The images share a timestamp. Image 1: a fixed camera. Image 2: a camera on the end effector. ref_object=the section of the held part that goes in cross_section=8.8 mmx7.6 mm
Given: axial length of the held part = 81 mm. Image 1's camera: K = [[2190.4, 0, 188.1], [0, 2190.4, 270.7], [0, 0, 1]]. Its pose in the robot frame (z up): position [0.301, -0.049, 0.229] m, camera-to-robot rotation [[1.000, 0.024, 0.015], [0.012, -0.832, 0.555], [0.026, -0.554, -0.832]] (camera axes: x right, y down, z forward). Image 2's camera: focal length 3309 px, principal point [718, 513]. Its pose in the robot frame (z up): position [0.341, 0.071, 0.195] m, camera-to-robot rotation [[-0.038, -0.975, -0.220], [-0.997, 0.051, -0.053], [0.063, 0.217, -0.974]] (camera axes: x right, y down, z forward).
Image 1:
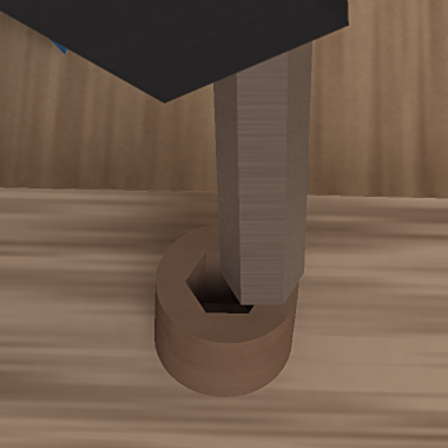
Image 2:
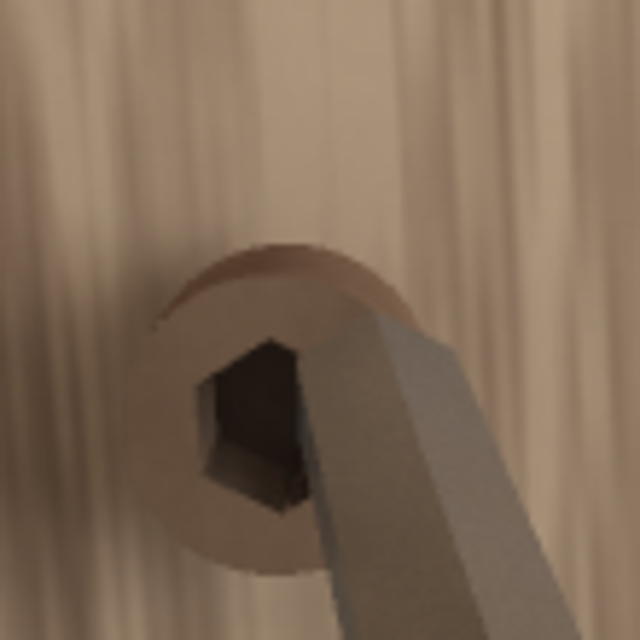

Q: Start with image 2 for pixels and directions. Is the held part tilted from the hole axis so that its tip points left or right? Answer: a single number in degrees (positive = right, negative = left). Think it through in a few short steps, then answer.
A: Tip at [377, 396]
30 mm back along its center line: [432, 569]
If it were straight, that would be at [348, 534]
The difference has a component of 82.9 px right
At about 25.3 px/mm, that's 82.9 / 25.3 = 3.3 mm
Its tail end leans asin(3.3 / 30) = 6° that way, so its tip points left
=> -6
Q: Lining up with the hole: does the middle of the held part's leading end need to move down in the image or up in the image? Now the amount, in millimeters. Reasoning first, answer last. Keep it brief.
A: Tip at [377, 396], hole at [275, 427]
Gap along the axis ≈ 10.5 mm
Pushed straight in, it lands at [384, 359]
Its miss has a component of 66.7 px up in the image
Scale that way ≈ 19.09 px/mm
Offset = 66.7 / 19.09 = 3.5 mm
=> Down, 3.5 mm
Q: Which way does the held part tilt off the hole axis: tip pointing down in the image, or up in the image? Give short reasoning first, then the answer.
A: Tip at [377, 396]
30 mm back along its center line: [432, 569]
If it were straight, that would be at [348, 534]
The difference has a component of 37.0 px down in the image
At about 24.53 px/mm, that's 37.0 / 24.53 = 1.5 mm
Its tail end leans asin(1.5 / 30) = 3° that way, so its tip points up in the image
=> Up
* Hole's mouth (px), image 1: [227, 282]
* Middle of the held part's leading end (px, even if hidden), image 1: [262, 274]
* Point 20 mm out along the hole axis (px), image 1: [235, 175]
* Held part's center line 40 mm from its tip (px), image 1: [262, 67]
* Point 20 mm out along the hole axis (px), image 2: [246, 510]
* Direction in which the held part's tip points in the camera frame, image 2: [-0.17, -0.26, 0.95]
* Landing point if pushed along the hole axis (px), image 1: [257, 327]
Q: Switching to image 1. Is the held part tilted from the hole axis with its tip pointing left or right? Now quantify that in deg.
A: Right, 3 degrees
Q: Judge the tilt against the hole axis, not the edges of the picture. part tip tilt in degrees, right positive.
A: 3
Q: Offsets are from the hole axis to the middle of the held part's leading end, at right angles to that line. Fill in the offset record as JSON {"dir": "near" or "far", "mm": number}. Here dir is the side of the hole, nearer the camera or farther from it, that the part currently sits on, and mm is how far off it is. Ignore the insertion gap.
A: {"dir": "near", "mm": 5.5}
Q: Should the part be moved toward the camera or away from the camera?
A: away from the camera
